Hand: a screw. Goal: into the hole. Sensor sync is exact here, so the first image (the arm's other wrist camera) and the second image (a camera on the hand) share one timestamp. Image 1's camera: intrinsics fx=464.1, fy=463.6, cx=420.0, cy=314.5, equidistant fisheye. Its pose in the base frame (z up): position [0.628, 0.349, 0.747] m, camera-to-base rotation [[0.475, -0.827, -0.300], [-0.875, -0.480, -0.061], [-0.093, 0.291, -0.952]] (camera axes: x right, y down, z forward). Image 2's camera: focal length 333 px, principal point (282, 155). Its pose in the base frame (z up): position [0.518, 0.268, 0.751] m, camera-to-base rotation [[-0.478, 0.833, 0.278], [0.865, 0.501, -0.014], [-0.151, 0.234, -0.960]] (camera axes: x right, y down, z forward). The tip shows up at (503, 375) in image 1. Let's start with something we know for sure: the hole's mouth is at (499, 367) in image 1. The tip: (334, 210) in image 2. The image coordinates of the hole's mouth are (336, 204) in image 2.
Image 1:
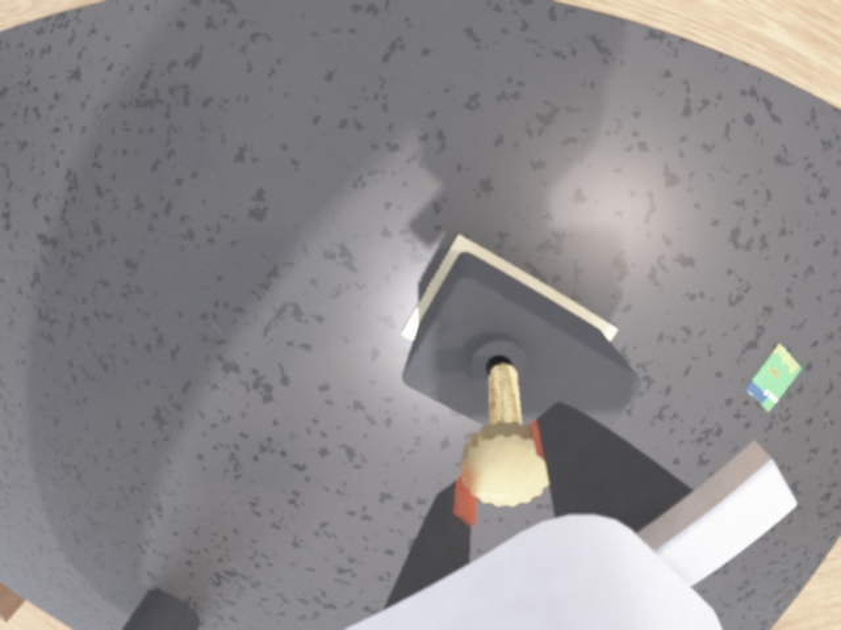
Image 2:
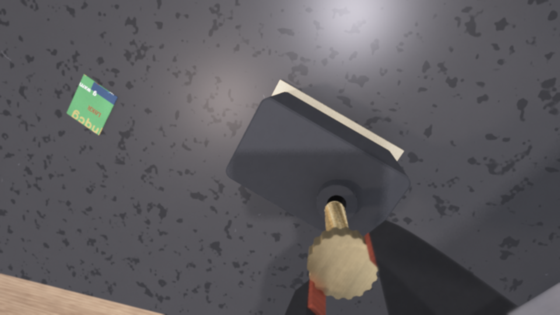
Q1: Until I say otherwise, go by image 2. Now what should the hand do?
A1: Tilt the screw's tail end 3° left and 3° farther from the camera, pivoting on its tip. Shift the screw 1.0 mm right. Then guide it straight in.
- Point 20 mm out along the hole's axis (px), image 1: (502, 390)
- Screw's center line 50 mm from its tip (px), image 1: (506, 459)
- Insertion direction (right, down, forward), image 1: [0.09, -0.29, 0.95]
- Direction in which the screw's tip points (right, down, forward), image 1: [0.14, -0.33, 0.93]
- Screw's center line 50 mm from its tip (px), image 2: (341, 259)
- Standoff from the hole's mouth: 7.7 mm
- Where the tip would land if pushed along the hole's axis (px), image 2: (334, 204)
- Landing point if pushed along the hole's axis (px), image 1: (501, 367)
